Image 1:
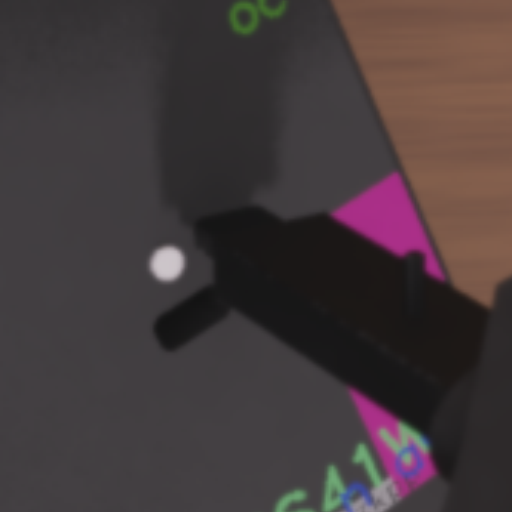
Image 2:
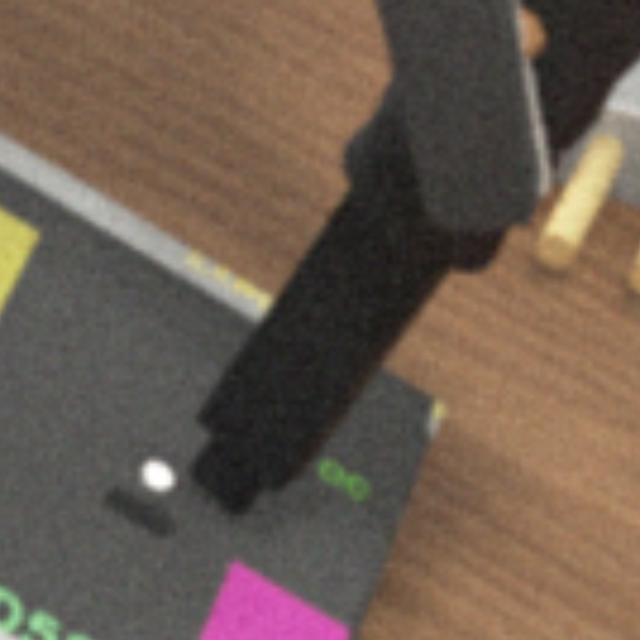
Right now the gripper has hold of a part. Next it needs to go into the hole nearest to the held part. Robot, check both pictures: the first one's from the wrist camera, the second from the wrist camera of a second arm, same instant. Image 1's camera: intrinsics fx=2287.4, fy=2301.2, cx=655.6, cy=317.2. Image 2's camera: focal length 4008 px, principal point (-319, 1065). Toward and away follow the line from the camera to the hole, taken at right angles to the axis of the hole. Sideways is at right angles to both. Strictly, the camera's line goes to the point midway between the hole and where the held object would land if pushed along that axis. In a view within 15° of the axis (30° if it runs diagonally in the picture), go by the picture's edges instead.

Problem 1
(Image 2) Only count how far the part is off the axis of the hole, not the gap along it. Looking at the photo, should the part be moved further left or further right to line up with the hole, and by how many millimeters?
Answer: Further left, 3.5 mm

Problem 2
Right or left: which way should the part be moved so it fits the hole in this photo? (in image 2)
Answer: left

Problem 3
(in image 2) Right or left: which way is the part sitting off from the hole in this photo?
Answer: right

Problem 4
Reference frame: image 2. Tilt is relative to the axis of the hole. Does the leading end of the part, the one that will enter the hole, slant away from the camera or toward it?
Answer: away

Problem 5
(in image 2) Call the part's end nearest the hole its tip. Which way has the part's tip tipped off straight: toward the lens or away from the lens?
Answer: Away from the lens, by 8.5°.

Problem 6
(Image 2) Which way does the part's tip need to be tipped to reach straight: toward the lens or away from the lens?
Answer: Toward the lens, by 8.5°.

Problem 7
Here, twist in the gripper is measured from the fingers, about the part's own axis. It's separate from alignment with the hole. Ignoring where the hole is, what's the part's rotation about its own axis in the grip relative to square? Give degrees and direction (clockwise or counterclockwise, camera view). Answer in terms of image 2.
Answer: 23.8° clockwise

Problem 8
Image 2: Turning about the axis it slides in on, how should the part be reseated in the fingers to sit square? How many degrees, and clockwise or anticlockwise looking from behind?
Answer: 23.8 degrees anticlockwise

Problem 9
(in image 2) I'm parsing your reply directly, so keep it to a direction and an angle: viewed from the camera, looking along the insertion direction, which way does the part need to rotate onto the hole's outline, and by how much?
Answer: counterclockwise 19.6°

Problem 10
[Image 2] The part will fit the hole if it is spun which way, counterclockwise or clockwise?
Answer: counterclockwise

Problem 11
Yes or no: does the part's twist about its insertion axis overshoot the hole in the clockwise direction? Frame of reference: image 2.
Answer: Yes

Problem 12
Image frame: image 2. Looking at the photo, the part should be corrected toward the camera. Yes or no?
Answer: Yes

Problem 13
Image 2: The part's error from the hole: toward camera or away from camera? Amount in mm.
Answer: Away from camera, 5.1 mm.

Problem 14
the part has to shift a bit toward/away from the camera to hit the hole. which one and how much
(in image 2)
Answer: toward, 5.1 mm
